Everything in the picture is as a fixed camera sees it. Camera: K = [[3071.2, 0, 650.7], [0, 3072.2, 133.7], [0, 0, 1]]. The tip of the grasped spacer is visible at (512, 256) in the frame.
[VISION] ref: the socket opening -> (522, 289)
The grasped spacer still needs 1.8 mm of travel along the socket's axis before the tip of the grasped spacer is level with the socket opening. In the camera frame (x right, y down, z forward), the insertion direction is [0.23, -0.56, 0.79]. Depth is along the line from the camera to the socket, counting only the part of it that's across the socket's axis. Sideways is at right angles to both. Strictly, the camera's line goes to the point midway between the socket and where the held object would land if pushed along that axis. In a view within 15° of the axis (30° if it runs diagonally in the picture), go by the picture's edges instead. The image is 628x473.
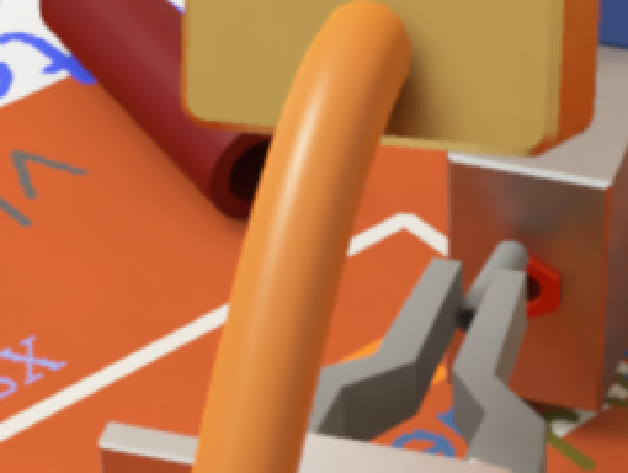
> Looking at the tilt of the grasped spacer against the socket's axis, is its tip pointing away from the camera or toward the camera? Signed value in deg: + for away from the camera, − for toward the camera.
4.7

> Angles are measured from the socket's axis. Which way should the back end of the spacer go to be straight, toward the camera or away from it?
Away from the camera, by 4.7°.

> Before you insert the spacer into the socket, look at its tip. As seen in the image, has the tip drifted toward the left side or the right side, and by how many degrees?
The right side, 5.0 degrees

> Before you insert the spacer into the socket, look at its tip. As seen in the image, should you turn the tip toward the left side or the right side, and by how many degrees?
The left side, 5.0 degrees

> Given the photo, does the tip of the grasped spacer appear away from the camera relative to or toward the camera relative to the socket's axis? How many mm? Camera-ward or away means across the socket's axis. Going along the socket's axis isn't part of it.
toward, 7.8 mm

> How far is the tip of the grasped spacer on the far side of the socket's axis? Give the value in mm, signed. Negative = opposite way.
-7.8

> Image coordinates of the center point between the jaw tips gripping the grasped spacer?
(479, 292)

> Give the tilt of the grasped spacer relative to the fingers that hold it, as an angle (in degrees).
6.9°

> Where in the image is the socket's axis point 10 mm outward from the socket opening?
(507, 323)

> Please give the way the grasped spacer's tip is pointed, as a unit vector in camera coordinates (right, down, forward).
[0.28, -0.46, 0.84]

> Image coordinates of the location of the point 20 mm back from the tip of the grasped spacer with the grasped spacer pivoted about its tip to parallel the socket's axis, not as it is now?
(481, 324)

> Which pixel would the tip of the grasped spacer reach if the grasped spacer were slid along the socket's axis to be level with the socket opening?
(514, 250)
